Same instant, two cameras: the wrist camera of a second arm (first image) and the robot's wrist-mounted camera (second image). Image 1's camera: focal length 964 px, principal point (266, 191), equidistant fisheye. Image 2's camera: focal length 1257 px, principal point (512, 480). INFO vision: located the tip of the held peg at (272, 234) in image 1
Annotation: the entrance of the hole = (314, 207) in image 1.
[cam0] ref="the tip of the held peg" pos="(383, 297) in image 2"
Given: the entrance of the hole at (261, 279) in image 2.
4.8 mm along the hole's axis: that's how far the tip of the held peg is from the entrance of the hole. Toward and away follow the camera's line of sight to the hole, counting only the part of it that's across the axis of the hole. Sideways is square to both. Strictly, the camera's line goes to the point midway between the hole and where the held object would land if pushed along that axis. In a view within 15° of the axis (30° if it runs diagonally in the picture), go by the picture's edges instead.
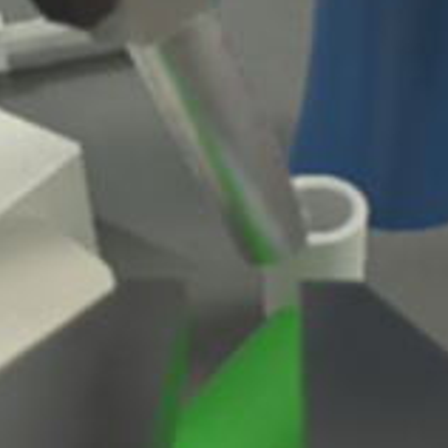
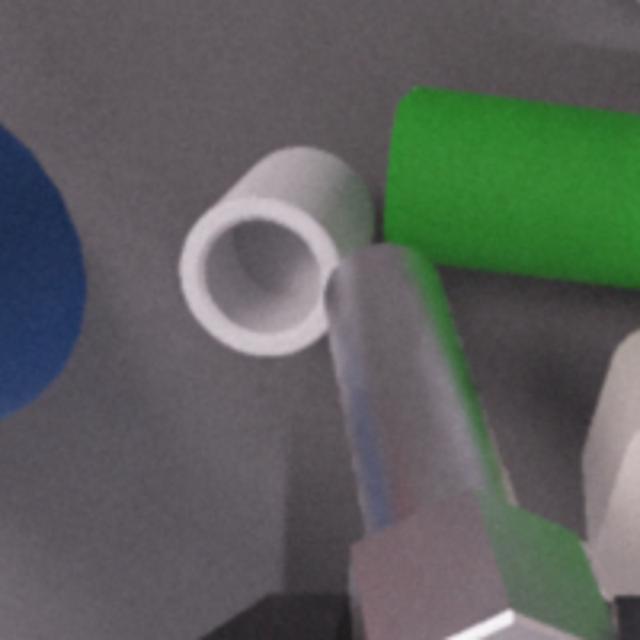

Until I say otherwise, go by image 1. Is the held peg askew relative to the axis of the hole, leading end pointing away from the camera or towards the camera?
away
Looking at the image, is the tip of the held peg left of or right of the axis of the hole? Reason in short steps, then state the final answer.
Leading end at (272, 234), hole at (314, 207)
Gap along the axis ≈ 4.8 mm
Pushed straight in, it lands at (273, 254)
Its miss has a component of 41.6 px left
Scale that way ≈ 5.26 px/mm
Offset = 41.6 / 5.26 = 7.9 mm
So: left
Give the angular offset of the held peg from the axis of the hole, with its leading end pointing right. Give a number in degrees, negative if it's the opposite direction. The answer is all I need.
17
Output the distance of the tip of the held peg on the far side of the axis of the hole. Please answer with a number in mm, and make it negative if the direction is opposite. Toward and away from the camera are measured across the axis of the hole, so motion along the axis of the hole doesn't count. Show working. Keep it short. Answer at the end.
Image 1: leading end at (272, 234), hole at (314, 207)
Image 2: leading end at (383, 297), hole at (261, 279)
Let g be the gap along the axis, d the offset away from image 1's camera, and s the offset to the right in image 1
s ≈ -7.9 mm
In image 1 it looks -5.1 mm out along the axis: 0.77 g + 0.64 d + 0.02 s = -5.1
In image 2 it looks -6.8 mm out along the axis: 0.34 g + 0.85 d - 0.4 s = -6.8
Solving: g = 5.0 mm, d = -13.7 mm
So: -13.7
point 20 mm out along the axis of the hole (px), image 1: (315, 122)
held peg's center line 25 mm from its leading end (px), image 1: (224, 135)
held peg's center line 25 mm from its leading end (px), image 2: (413, 413)
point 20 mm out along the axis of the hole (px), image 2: (225, 330)
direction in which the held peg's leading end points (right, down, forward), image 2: [-0.21, -0.60, 0.77]
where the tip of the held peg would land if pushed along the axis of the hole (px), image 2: (387, 286)
